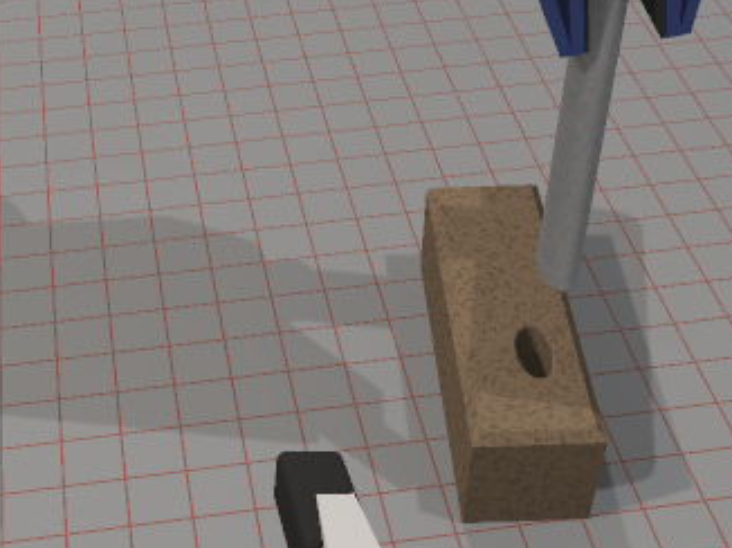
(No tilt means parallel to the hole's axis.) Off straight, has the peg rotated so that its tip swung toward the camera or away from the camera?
Toward the camera
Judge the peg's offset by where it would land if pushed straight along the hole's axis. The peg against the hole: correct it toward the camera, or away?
away
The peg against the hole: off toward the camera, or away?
toward the camera
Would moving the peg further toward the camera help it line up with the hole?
No
